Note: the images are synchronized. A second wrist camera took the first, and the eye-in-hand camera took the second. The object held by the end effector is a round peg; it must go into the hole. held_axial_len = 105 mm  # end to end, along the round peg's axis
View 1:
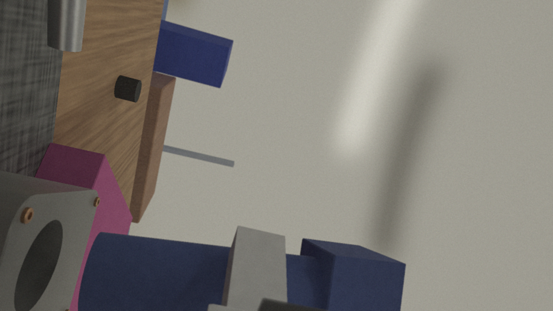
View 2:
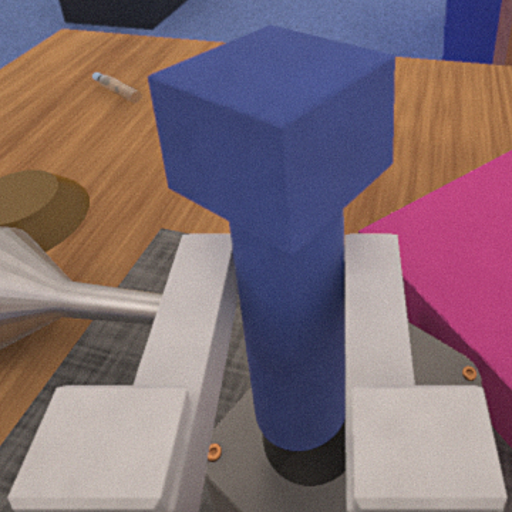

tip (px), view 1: x=91, y=272
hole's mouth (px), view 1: x=41, y=265
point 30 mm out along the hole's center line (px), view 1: x=133, y=280
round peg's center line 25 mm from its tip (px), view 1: x=168, y=279
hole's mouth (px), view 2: x=312, y=428
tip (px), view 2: x=301, y=401
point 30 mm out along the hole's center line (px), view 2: x=309, y=368
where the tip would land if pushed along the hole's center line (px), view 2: x=304, y=433
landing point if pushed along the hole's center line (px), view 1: x=38, y=263
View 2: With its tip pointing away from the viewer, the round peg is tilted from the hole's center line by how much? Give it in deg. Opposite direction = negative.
-5
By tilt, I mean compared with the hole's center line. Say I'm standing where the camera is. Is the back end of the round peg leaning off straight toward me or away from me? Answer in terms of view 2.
Away
